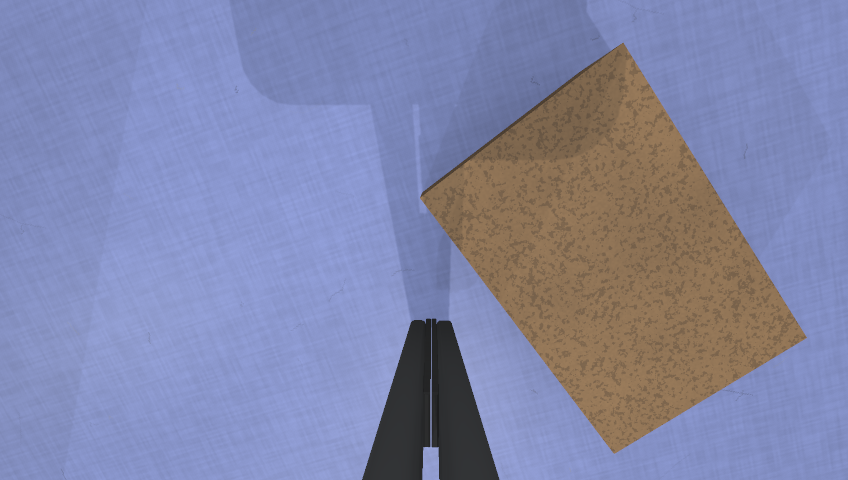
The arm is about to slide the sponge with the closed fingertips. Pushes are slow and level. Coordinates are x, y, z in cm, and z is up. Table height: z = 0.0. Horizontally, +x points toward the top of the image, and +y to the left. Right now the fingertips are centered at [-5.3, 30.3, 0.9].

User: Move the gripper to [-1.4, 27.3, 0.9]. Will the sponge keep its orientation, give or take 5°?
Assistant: No.
